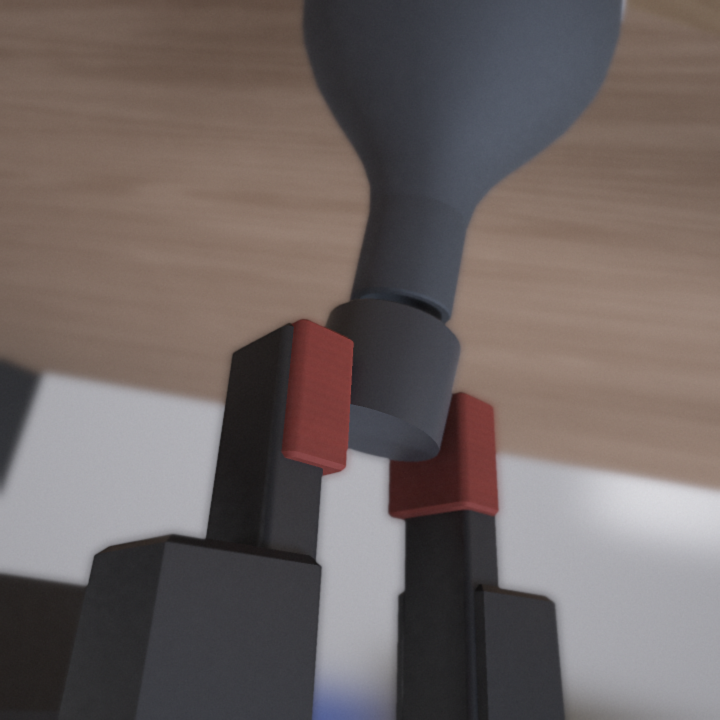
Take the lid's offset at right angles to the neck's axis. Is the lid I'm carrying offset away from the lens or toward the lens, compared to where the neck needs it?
It's offset toward the lens.
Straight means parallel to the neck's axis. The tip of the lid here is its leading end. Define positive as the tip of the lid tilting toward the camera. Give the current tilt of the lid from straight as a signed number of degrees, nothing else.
-9
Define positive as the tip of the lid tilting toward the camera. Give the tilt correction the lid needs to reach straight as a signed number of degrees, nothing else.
9
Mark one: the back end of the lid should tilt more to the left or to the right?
right
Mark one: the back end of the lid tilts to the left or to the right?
left
